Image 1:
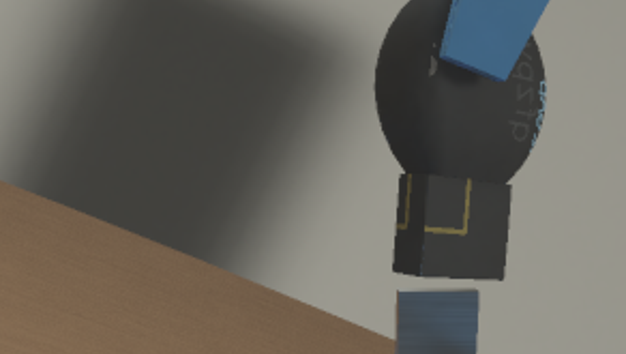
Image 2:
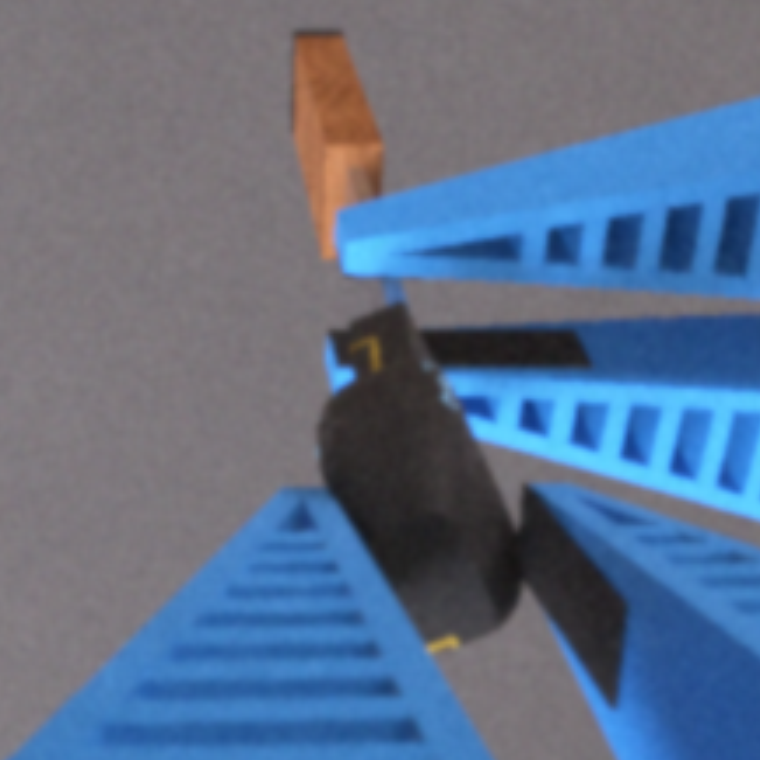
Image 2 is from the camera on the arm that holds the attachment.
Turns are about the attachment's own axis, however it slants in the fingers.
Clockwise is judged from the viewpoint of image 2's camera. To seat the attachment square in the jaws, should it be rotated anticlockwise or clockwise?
Clockwise

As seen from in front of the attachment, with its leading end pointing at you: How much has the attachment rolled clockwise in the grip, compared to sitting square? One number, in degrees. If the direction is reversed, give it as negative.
26.7

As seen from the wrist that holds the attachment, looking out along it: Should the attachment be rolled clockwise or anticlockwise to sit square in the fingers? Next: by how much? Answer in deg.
Clockwise, 26.7°
